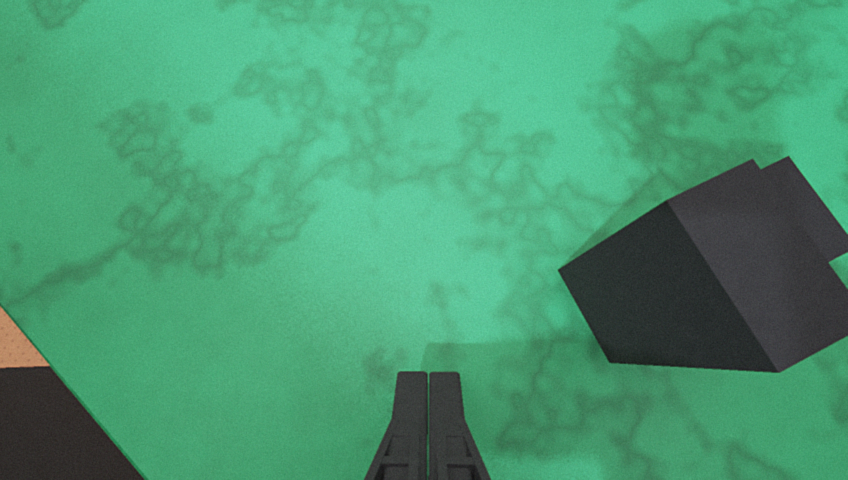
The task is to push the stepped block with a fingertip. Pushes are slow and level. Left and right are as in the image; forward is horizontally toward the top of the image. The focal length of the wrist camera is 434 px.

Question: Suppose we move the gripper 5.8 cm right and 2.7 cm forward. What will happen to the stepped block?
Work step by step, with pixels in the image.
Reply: The push goes from (428, 394) to (612, 303).
In the image, it goes mostly right.
The center of mass is at (691, 267). Projected to the push's height, it's at (668, 275).
The push's line passes through the center of mass.
Pushing right, through the center of mass, slides it with almost no turn.
Answer: It slides along with almost no turn.

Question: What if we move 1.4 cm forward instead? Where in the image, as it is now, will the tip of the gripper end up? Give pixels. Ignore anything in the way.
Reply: (428, 346)

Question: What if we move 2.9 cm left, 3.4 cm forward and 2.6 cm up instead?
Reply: (315, 266)
